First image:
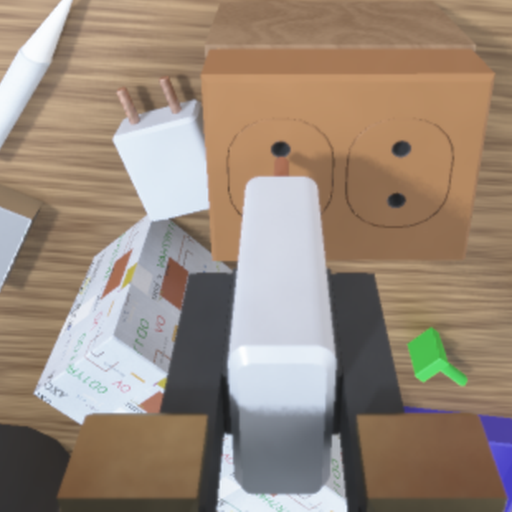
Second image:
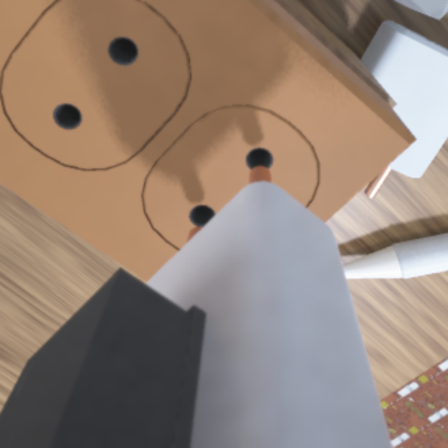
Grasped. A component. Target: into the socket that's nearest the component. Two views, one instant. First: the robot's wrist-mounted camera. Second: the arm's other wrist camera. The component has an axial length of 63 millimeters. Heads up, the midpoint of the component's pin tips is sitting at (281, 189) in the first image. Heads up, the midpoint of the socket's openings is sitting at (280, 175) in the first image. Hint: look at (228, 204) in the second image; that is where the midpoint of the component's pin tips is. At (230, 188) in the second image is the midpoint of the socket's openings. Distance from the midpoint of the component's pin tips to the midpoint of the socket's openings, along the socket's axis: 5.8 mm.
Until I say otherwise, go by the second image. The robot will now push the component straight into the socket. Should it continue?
Yes. It's lined up and straight, so slide it straight in.
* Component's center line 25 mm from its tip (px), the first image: (281, 256)
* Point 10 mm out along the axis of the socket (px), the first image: (280, 198)
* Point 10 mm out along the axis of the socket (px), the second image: (227, 220)
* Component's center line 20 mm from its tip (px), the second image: (221, 289)
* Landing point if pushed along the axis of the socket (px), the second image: (230, 187)
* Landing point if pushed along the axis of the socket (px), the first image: (281, 176)
